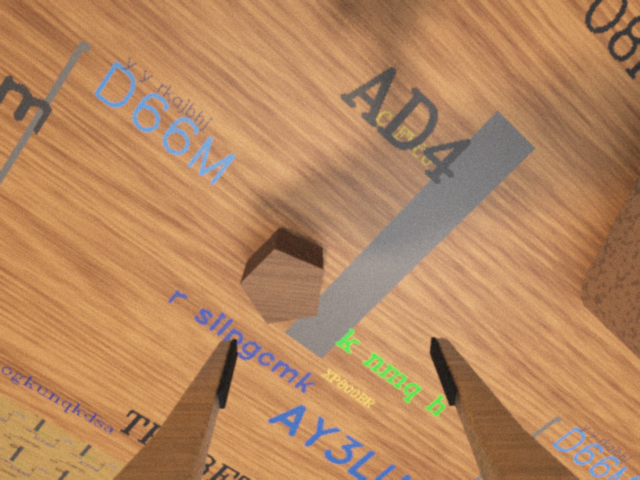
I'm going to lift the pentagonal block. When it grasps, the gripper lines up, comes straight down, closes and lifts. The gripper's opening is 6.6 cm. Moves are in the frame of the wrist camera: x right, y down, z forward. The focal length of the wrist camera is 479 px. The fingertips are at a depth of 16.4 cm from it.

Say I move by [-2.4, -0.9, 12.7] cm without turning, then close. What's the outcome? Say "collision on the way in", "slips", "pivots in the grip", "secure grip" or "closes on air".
secure grip

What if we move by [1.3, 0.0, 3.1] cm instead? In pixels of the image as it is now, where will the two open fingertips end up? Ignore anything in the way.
[282, 329] and [444, 328]

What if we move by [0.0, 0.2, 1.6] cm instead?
[244, 341] and [420, 339]

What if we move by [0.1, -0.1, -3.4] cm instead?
[219, 371] and [460, 368]

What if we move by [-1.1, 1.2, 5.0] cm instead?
[233, 347] and [380, 346]

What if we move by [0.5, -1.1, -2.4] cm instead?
[242, 328] and [467, 326]

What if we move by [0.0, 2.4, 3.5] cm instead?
[252, 386] and [410, 385]

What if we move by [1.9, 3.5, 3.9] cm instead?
[297, 409] and [452, 407]

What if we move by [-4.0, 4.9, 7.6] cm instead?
[182, 411] and [314, 409]
